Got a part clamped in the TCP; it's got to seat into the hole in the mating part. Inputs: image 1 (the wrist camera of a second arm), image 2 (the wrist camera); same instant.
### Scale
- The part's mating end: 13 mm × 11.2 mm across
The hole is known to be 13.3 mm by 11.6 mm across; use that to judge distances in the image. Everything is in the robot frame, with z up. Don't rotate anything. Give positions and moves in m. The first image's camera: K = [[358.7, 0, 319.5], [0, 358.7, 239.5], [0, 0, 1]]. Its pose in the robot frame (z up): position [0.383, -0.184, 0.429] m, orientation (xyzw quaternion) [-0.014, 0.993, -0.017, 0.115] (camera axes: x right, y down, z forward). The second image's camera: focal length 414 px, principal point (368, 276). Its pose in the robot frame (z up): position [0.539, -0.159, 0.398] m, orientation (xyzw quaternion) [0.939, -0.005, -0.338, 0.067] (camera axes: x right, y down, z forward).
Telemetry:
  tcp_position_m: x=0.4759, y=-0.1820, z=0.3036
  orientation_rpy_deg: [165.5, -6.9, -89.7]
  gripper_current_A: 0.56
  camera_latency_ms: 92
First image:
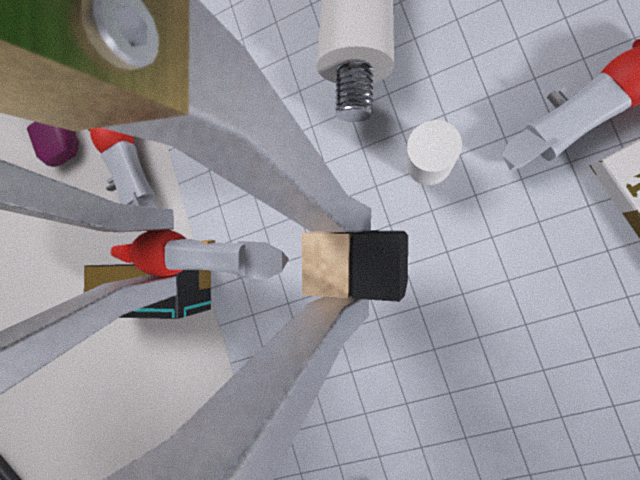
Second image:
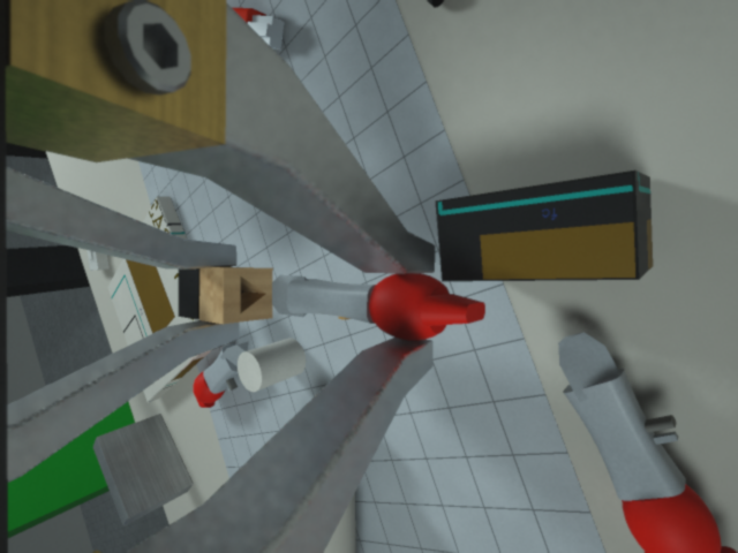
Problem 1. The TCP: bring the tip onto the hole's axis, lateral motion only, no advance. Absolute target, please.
x=0.4761, y=-0.1827, z=0.3067
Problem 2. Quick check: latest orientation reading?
[165.5, -6.9, -89.7]
